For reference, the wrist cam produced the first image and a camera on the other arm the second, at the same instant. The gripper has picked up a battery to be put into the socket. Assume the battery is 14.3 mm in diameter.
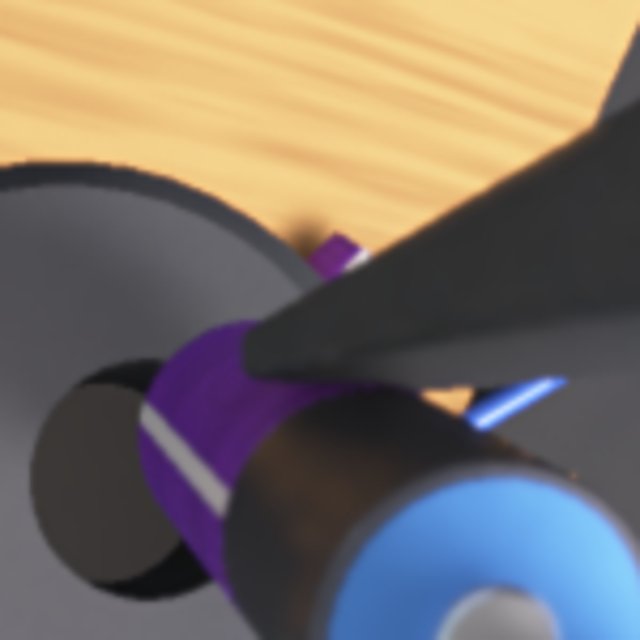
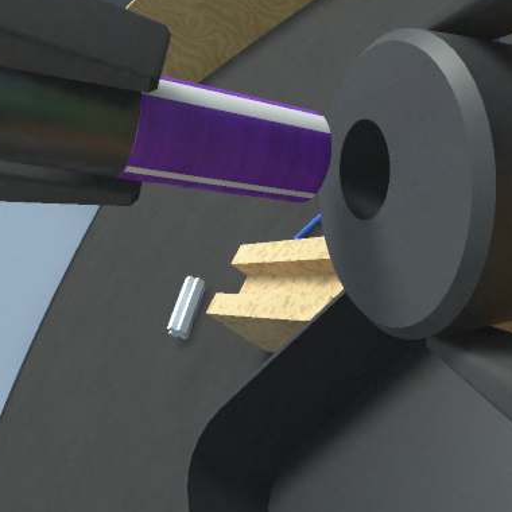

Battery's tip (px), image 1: (253, 434)
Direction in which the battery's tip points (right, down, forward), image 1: [-0.32, -0.22, 0.92]
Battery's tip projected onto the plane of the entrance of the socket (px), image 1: (234, 438)
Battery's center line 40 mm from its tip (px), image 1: (423, 584)
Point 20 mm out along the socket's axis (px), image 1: (197, 476)
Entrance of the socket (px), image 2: (363, 169)
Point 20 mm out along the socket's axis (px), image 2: (239, 169)
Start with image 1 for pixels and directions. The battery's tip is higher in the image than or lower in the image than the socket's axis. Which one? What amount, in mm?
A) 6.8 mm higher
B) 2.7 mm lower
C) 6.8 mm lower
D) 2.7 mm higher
D
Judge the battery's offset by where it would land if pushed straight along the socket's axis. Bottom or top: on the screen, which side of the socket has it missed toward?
top
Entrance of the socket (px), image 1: (149, 479)
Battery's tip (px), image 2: (307, 157)
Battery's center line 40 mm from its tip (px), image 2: (52, 110)
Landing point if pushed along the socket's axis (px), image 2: (345, 157)
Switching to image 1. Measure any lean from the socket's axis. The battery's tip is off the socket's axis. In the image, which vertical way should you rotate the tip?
Down
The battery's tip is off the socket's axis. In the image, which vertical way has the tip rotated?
Up
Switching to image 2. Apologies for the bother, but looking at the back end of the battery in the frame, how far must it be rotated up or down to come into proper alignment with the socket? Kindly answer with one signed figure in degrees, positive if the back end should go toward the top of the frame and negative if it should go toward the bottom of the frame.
-8°
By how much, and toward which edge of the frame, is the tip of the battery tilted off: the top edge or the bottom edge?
8° toward the bottom edge
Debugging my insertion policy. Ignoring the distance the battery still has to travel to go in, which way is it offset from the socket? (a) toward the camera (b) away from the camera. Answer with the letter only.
b
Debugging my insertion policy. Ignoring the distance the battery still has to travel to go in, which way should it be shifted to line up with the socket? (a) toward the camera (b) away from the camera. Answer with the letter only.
a
